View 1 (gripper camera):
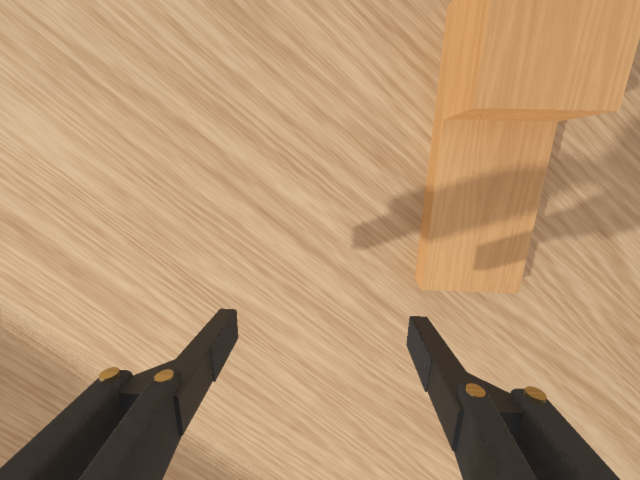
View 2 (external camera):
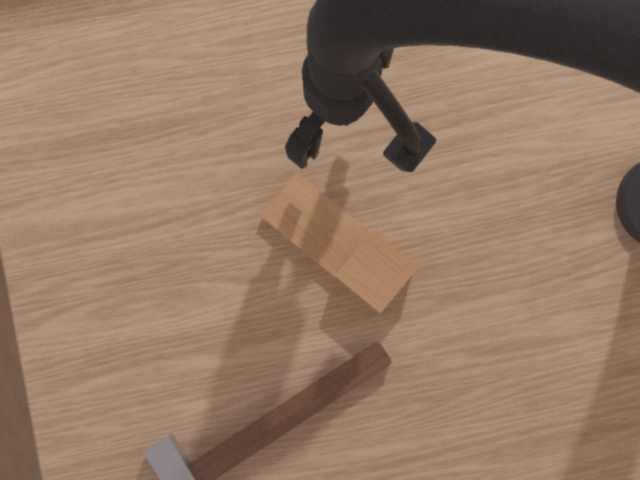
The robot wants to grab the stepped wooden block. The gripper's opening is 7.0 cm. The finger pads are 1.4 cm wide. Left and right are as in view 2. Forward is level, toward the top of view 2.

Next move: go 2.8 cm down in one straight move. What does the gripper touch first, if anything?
Nothing
